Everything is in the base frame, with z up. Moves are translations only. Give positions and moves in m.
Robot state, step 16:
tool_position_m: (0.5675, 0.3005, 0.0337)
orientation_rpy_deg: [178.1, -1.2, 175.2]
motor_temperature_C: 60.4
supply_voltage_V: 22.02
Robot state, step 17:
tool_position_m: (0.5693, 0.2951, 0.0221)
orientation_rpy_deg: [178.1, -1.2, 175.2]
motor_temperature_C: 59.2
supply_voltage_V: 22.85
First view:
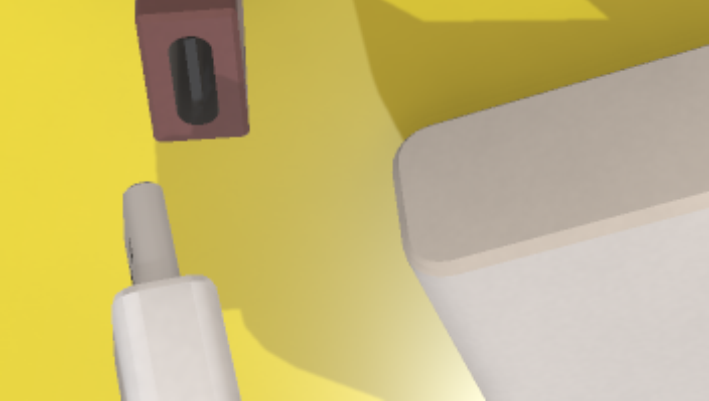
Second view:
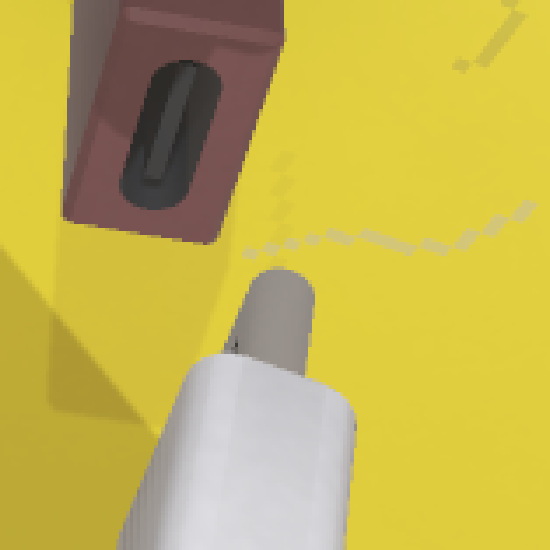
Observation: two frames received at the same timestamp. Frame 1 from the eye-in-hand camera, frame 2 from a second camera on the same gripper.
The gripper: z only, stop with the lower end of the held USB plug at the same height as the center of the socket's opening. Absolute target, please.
(0.5693, 0.2951, 0.0115)
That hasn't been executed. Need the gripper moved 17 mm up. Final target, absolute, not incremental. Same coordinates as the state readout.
(0.5693, 0.2951, 0.0391)
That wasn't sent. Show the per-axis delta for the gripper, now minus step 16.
(0.0018, -0.0054, -0.0116)
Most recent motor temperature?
59.2 C
